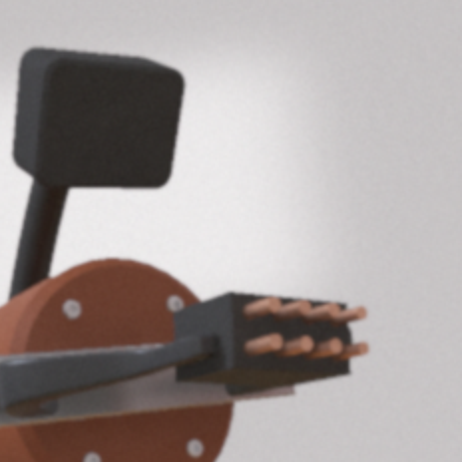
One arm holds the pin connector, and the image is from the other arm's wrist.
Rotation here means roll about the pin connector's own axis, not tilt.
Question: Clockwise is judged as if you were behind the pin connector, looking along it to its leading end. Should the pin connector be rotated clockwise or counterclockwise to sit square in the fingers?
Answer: clockwise
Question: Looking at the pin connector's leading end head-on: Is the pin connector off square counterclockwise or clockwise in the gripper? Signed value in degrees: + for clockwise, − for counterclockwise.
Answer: 7
